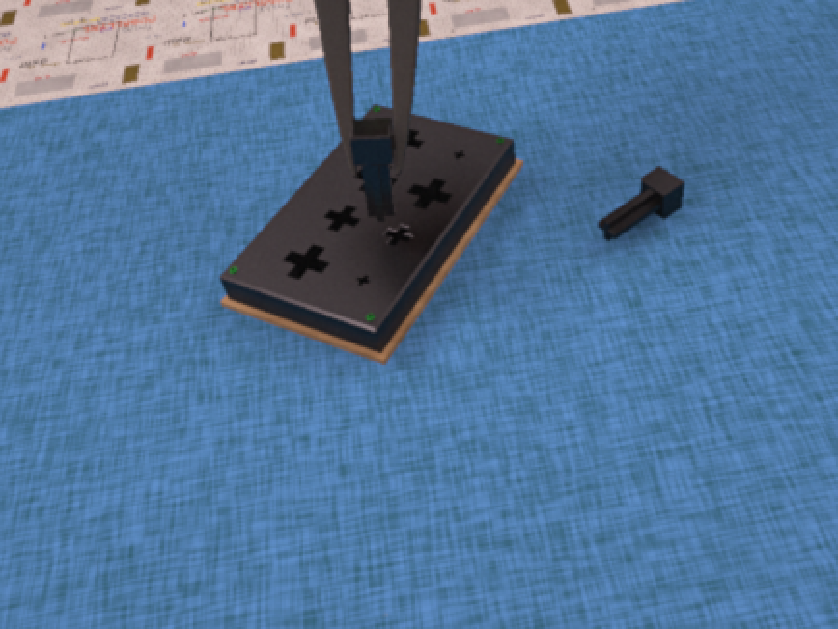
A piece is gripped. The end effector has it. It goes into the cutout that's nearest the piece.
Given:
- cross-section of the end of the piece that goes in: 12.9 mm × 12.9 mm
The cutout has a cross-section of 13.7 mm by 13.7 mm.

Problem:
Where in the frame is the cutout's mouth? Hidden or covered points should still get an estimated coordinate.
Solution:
(397, 235)
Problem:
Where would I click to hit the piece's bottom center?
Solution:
(381, 215)
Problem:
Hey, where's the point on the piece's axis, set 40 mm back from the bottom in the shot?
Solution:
(372, 143)
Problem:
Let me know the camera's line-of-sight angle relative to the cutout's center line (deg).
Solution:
46.7°
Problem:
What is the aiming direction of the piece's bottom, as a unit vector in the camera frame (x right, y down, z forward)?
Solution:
[0.01, 0.75, 0.66]
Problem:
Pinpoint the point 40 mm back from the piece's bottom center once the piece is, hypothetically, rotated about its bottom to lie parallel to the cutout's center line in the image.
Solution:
(366, 151)
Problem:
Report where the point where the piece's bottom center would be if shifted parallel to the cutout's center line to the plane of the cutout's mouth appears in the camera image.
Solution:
(385, 230)
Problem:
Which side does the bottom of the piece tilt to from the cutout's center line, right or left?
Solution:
Left
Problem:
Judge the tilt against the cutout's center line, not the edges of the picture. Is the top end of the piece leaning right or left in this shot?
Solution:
Right.
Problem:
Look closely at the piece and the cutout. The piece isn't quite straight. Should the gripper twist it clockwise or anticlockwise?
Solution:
clockwise
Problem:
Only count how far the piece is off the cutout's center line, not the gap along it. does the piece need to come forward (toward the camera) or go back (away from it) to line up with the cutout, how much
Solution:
forward, 5.2 mm
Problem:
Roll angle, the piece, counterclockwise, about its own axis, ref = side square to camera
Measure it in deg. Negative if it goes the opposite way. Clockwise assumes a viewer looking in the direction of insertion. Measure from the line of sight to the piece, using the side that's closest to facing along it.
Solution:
-6.2
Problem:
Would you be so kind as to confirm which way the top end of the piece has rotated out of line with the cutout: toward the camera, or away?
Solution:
Away
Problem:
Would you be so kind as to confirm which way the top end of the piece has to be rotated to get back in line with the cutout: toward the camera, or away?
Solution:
Toward
